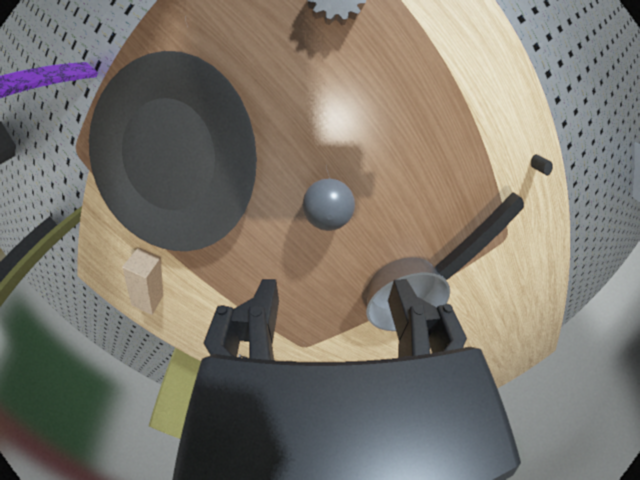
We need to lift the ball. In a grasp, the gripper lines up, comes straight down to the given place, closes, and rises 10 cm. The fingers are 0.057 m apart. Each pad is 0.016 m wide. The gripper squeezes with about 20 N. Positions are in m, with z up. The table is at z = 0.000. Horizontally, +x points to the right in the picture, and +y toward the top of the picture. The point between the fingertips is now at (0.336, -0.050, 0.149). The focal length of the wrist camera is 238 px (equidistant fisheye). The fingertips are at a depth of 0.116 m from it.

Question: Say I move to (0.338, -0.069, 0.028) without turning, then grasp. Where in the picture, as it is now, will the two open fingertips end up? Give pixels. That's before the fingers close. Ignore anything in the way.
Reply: (298, 212) and (357, 213)

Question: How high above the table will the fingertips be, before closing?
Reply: 0.028 m

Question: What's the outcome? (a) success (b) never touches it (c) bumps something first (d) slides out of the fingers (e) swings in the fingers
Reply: a
